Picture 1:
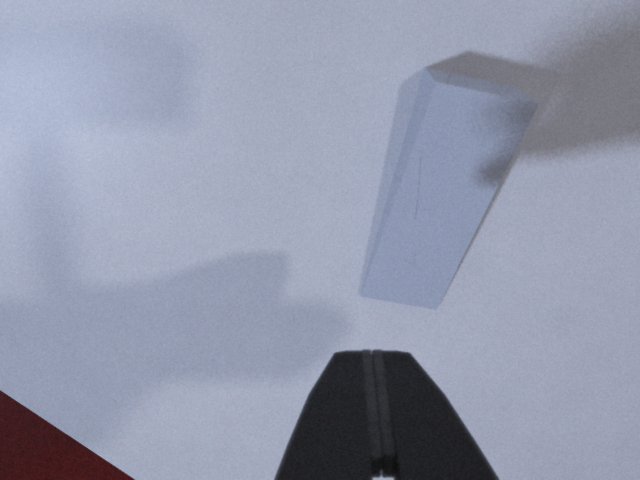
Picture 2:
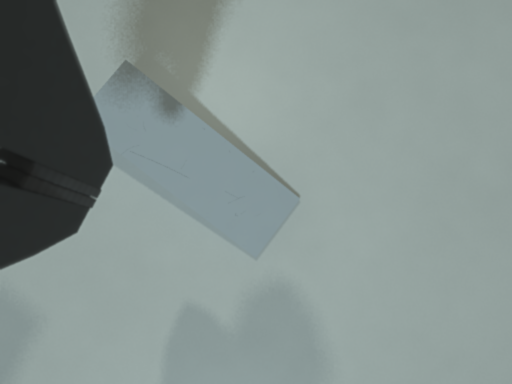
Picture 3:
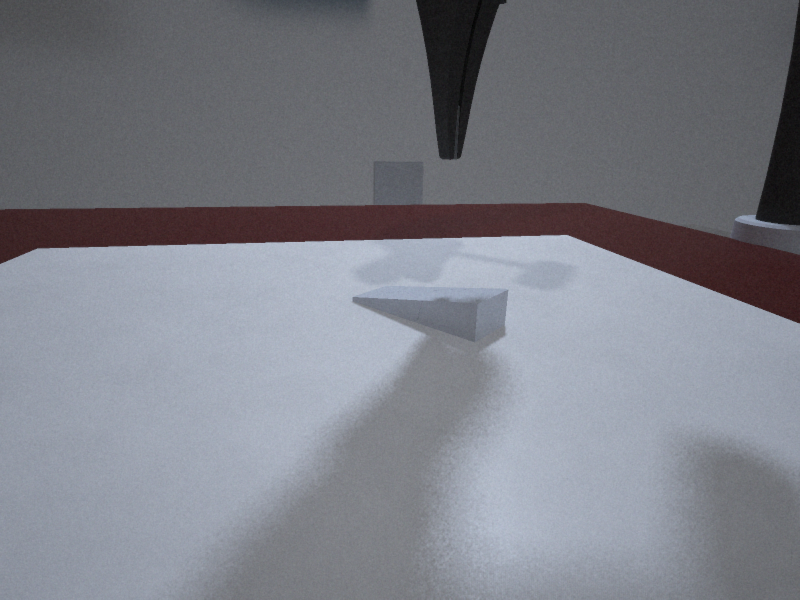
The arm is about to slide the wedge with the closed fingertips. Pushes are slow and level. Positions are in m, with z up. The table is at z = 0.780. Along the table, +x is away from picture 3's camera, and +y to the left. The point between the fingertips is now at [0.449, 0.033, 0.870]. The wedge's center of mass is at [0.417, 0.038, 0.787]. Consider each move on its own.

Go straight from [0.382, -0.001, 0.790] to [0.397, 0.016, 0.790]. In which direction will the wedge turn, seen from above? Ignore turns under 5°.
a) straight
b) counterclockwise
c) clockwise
a

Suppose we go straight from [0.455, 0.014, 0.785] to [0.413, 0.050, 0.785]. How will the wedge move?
It slides, and turns counterclockwise by about 35° (seen from above).

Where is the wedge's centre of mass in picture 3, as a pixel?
[440, 305]

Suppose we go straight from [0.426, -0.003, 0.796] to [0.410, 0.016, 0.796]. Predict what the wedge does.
It slides, and turns clockwise by about 15° (seen from above).

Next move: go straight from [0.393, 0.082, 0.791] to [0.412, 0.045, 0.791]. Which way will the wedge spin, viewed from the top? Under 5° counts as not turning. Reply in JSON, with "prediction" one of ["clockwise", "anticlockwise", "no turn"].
{"prediction": "no turn"}

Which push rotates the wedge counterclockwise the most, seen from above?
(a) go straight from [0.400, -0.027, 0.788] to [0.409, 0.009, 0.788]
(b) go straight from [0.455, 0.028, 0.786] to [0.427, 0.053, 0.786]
(b)

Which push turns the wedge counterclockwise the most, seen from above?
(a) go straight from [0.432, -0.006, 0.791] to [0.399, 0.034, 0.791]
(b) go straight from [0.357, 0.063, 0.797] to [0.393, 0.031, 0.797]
(b)
